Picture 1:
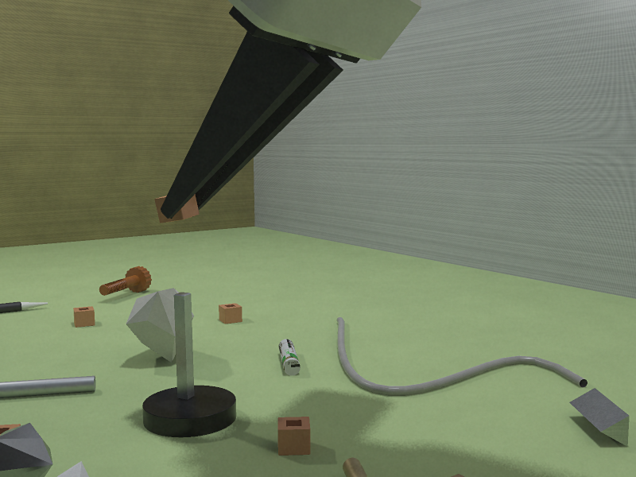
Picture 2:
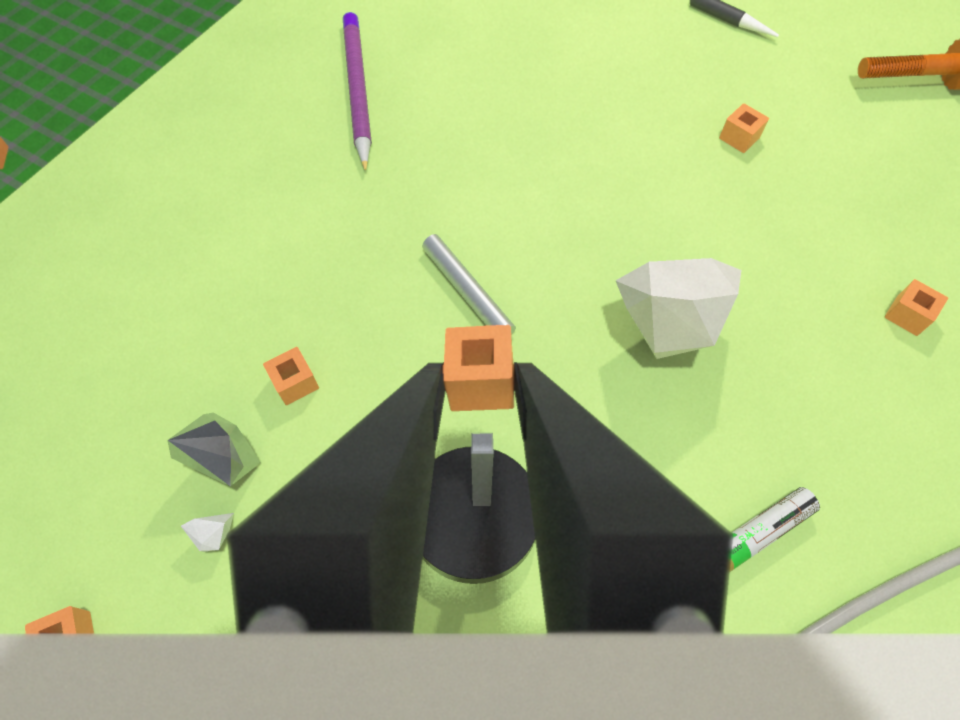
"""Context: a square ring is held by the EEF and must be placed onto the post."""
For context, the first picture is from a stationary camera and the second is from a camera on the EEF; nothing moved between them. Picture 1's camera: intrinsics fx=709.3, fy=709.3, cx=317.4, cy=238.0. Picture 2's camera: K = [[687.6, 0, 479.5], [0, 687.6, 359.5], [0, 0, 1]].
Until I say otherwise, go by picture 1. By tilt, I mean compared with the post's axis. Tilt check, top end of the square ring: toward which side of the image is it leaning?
Left
